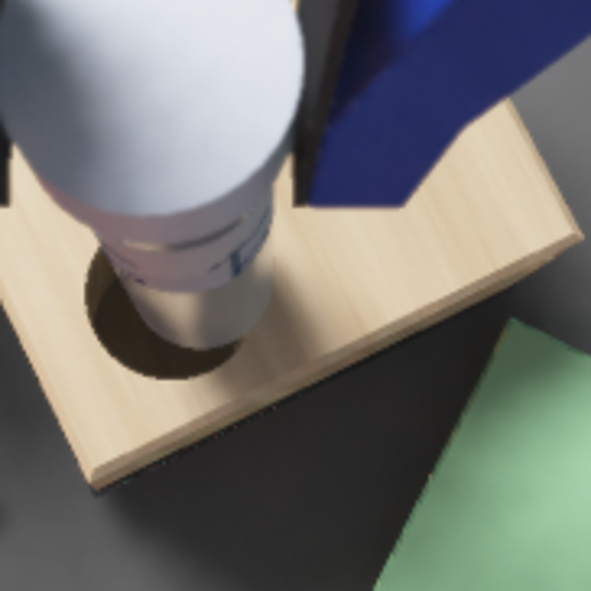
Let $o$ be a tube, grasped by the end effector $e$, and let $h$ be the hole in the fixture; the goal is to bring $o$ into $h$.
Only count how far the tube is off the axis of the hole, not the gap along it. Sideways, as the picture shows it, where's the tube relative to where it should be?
Too far right
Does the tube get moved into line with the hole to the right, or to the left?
left
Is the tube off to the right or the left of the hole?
It's off to the right.
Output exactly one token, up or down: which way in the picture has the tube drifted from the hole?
up
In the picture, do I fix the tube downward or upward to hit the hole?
Fix it downward in the picture.
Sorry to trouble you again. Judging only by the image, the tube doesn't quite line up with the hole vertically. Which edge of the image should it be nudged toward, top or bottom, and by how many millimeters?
Bottom, 1.8 mm
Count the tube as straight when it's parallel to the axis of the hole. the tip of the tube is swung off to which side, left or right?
right
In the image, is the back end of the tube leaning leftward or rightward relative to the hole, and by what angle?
Leftward, 4.3°
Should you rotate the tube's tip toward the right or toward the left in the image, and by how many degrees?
Toward the left, 4.3°
